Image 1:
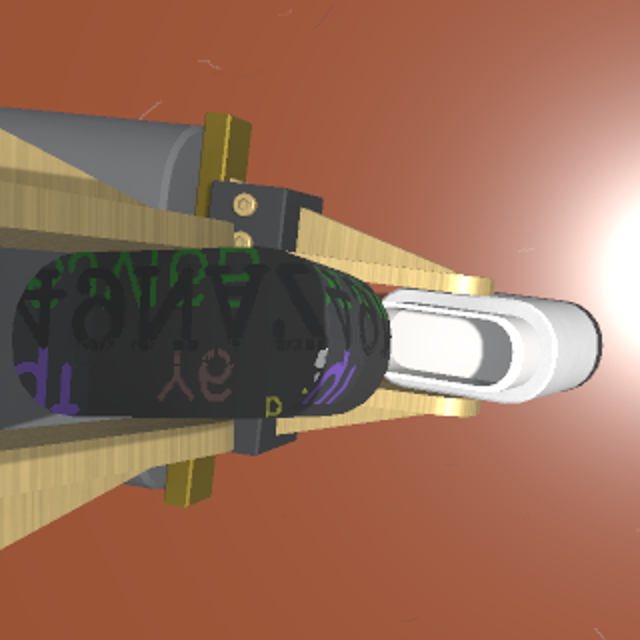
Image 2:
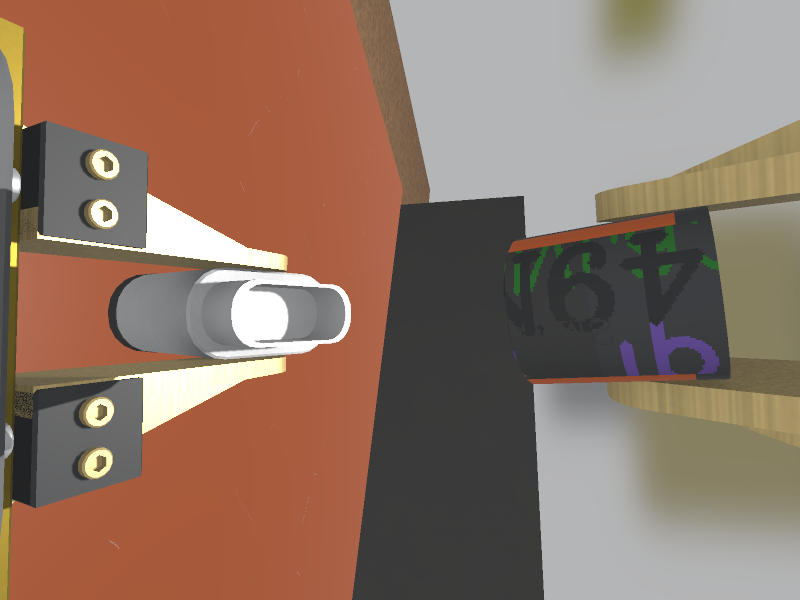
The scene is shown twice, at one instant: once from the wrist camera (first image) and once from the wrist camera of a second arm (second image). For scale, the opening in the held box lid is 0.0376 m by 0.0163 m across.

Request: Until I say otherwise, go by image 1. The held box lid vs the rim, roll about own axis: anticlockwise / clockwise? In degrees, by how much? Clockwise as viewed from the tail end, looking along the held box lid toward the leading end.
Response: Anticlockwise, 8.1°
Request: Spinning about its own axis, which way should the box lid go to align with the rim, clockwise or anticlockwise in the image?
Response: It should go clockwise.
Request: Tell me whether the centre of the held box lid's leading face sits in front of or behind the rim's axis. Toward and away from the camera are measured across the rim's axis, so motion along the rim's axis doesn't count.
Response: Behind
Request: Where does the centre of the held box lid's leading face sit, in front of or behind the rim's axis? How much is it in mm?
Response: Behind, 2 mm
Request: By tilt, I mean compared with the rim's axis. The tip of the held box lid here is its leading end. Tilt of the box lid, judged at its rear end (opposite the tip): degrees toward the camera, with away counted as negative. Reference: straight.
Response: 7.4°
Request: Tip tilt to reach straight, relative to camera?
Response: 7.4° toward the camera.
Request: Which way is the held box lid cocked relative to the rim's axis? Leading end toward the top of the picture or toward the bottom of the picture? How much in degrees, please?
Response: Down, 4.6°
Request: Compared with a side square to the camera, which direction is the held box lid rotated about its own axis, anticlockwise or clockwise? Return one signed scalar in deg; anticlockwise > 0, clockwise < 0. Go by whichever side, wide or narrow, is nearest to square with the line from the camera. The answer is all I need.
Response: +6.9
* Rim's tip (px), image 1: (436, 346)
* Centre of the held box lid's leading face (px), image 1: (251, 343)
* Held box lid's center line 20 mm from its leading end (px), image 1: (175, 333)
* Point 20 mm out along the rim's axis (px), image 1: (392, 349)
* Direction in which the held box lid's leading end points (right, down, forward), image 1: [0.21, 0.10, 0.97]
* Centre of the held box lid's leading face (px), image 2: (546, 302)
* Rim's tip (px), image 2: (298, 313)
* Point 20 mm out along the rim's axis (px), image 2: (361, 314)
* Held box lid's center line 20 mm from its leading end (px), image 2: (692, 285)
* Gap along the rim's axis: 61 mm
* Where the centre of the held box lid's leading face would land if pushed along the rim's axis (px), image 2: (291, 304)
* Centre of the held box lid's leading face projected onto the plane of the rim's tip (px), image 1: (427, 334)
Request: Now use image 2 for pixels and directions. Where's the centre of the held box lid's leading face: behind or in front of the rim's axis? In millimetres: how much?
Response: In front, 2 mm
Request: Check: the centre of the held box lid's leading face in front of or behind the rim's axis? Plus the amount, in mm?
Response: In front, 2 mm
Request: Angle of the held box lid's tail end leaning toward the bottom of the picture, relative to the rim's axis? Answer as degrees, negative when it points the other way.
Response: -5.9
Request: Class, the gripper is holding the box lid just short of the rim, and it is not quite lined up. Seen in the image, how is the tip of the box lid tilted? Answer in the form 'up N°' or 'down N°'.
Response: down 5.9°
